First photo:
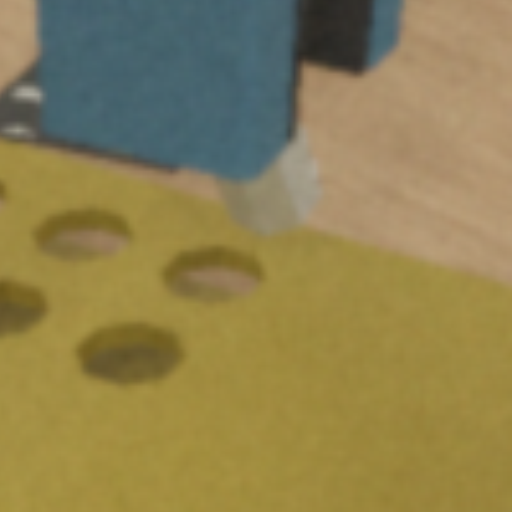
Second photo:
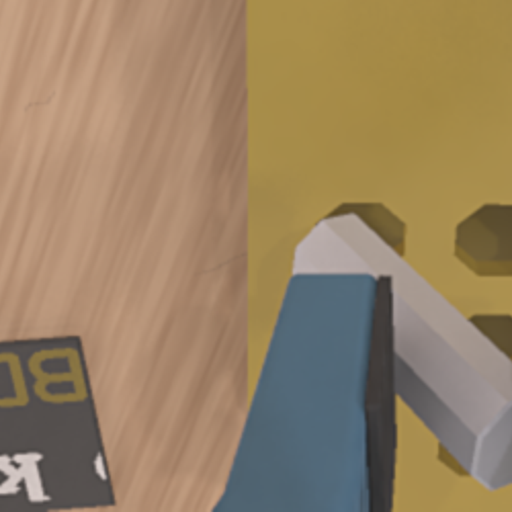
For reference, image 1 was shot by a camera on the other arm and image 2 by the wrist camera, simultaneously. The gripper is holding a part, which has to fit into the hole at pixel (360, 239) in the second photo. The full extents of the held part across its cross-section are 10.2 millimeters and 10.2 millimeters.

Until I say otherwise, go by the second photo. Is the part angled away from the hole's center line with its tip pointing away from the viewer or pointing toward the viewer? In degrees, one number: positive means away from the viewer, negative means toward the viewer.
4
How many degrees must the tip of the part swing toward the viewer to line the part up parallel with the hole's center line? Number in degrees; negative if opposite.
4
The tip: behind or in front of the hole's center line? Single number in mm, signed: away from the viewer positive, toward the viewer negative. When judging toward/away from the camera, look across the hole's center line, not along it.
-6
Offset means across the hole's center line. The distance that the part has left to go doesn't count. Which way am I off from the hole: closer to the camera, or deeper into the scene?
Closer to the camera.
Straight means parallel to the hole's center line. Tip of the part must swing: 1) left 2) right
2
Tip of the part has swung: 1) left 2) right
1
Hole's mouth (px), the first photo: (213, 274)
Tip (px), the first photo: (273, 193)
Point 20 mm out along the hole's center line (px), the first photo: (210, 113)
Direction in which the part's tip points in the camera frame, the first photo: [0.24, 0.34, 0.91]
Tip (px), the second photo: (331, 254)
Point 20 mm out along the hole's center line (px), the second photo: (360, 352)
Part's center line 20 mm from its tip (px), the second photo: (425, 349)
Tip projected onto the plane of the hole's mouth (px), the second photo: (332, 201)
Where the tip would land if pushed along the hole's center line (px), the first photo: (273, 272)
